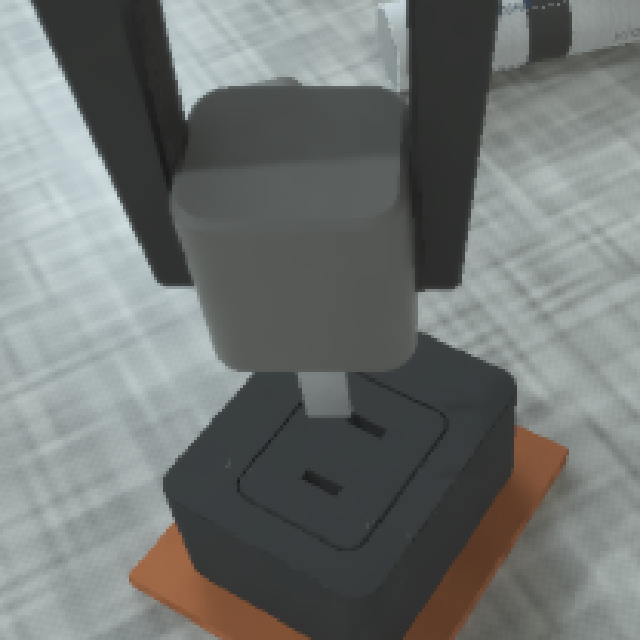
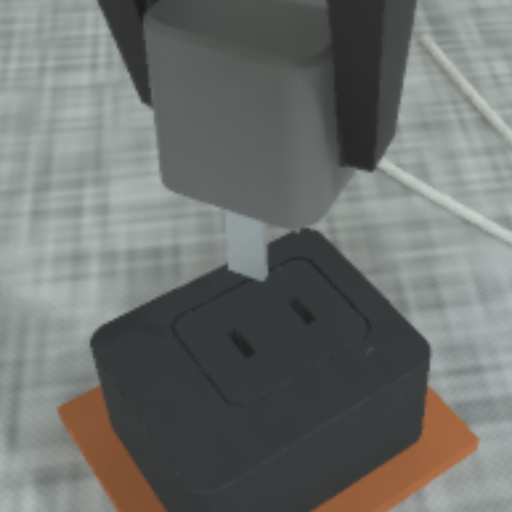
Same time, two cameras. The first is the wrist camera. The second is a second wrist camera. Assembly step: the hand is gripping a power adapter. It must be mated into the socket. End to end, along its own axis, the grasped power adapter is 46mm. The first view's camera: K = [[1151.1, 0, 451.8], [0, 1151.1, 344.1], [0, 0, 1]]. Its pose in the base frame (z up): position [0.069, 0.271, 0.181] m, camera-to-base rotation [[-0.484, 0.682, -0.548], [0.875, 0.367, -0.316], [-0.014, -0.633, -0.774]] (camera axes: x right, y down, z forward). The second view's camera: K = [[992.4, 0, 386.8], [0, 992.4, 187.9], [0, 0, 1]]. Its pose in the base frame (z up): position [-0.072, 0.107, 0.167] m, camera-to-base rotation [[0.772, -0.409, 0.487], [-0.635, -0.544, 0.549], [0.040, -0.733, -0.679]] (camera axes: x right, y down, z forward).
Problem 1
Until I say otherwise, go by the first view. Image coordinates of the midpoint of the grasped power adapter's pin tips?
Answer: (332, 376)

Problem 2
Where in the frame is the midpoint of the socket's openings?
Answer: (344, 453)

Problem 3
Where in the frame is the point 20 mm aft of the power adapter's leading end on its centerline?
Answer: (317, 291)

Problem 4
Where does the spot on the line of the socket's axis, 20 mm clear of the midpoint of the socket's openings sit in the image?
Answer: (332, 377)

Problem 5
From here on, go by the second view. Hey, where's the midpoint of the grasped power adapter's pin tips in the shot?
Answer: (266, 249)

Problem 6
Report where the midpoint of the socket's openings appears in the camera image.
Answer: (271, 326)

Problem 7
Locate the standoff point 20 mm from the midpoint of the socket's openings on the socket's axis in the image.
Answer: (266, 248)

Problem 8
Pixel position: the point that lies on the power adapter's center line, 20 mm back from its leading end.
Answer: (264, 154)

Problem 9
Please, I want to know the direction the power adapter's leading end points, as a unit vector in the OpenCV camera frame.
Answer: [-0.06, 0.76, 0.64]

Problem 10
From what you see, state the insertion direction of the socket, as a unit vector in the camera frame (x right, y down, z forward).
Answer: [-0.04, 0.73, 0.68]

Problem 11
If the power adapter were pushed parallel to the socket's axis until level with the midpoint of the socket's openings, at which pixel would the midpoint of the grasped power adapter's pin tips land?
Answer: (270, 326)

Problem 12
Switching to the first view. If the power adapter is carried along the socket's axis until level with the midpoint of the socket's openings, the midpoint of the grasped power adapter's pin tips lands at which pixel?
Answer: (344, 452)

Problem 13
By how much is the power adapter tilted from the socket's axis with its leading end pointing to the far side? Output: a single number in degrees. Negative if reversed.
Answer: 3

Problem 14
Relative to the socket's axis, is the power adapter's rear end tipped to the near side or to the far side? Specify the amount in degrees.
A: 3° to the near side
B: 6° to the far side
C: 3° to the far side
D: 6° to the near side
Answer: A

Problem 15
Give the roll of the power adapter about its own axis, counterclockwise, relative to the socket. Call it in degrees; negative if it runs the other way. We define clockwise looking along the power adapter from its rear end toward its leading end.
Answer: 30

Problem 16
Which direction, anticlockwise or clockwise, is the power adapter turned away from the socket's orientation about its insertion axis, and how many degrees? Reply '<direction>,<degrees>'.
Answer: anticlockwise,30

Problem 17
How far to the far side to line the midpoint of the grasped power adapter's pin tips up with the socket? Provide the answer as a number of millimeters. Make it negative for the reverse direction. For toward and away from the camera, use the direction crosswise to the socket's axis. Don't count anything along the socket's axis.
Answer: -0.1

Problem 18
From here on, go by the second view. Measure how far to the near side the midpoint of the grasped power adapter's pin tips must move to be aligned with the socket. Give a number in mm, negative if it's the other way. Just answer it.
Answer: -0.1
